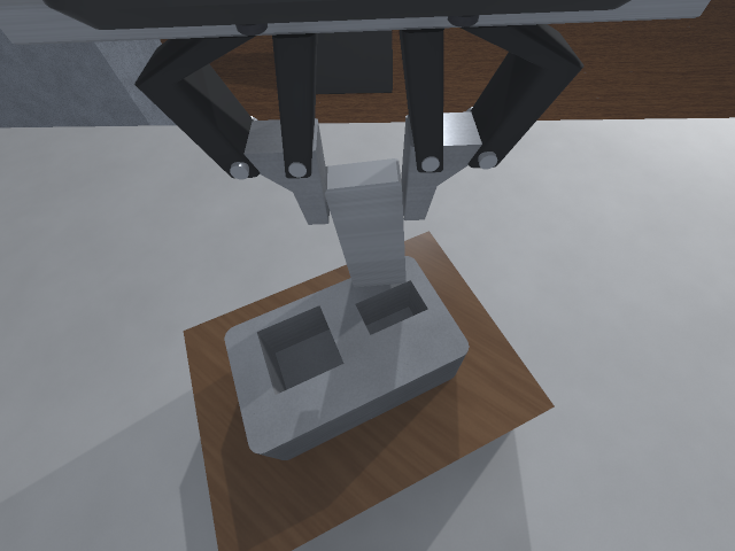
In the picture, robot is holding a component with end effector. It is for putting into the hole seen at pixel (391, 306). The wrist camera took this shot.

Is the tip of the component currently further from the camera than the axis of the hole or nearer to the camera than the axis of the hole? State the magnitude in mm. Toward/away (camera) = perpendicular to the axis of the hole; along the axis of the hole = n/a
further, 15.0 mm
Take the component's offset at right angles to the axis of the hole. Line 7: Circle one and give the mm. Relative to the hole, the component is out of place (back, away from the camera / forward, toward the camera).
Back, away from the camera, 15.0 mm
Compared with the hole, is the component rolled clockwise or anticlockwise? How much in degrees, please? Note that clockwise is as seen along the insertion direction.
clockwise, 22°
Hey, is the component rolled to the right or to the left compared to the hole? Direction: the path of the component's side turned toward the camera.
left
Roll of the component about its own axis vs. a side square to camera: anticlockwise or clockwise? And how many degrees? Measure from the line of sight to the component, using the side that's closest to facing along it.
clockwise, 5°
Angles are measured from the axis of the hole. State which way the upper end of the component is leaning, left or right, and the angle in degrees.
Left, 3 degrees
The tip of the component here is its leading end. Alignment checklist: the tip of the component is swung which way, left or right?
right
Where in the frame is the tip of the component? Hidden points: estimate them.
[379, 274]
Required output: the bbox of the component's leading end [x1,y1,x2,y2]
[355, 263, 403, 286]
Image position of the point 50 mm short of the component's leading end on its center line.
[366, 198]
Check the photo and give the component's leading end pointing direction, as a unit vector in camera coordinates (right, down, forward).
[0.11, 0.52, 0.85]
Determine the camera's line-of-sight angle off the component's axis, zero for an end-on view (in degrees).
31°
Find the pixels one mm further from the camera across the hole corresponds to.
2.0
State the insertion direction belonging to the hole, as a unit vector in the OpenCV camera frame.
[0.06, 0.53, 0.84]
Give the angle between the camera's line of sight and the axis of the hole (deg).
26°
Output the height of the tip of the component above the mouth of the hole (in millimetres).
2.7 mm
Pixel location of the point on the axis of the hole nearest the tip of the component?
[391, 303]
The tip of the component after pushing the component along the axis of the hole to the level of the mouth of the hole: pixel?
[379, 277]
